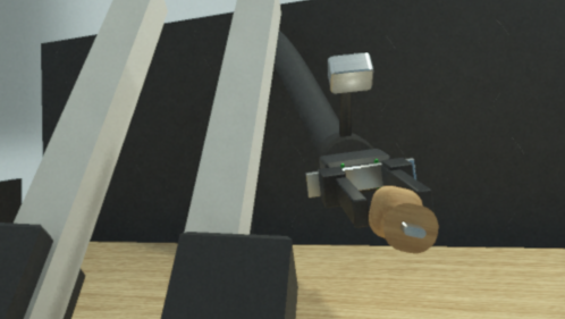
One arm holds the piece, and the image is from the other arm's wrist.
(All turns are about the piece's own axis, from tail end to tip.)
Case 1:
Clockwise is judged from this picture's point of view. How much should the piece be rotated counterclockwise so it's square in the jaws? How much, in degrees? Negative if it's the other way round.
20
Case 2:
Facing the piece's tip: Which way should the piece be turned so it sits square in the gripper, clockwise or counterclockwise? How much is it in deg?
Counterclockwise, 20 degrees
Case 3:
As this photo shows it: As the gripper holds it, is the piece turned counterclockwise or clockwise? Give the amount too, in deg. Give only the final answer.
Clockwise, 20 degrees
